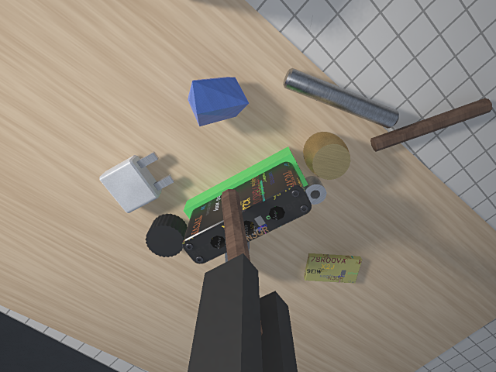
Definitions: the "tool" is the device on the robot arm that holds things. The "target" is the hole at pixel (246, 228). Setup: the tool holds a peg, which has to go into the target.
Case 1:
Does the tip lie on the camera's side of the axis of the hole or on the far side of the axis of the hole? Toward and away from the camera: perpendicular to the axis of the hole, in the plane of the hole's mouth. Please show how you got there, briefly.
Tip at [229, 195], hole at [246, 228]
Gap along the axis ≈ 1.9 mm
Pushed straight in, it lands at [230, 194]
Its miss has a component of 33.7 px towards the camera
Scale that way ≈ 1.34 px/mm
Offset = 33.7 / 1.34 = 25.1 mm
Answer: Camera's side
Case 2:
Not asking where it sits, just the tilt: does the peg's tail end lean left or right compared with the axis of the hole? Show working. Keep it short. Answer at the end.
Tip at [229, 195]
30 mm back along its center line: [235, 232]
If it were straight, that would be at [227, 220]
The difference has a component of 7.4 px right
At about 1.84 px/mm, that's 7.4 / 1.84 = 4.0 mm
Its tail end leans asin(4.0 / 30) = 8° that way, so its tip points left
Answer: Right
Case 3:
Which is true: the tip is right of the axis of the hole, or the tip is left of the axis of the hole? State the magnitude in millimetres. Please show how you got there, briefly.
Tip at [229, 195], hole at [246, 228]
Gap along the axis ≈ 1.9 mm
Pushed straight in, it lands at [230, 194]
Its miss has a component of 17.7 px left
Scale that way ≈ 1.54 px/mm
Offset = 17.7 / 1.54 = 11.5 mm
Answer: Left, 11.5 mm
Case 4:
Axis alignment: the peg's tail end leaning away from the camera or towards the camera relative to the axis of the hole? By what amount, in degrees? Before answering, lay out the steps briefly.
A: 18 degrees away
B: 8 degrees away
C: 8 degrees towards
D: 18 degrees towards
If it were straight, the peg would be seen about 26° from end-on
It's seen about 44° from end-on
Its tail end leans 44 - 26 = 18° away from the camera, so its tip points towards the camera
Answer: A
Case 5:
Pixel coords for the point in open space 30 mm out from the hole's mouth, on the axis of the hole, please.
[247, 256]
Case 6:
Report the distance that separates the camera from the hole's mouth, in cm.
20.3 cm
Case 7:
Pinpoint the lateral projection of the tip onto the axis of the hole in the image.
[246, 229]
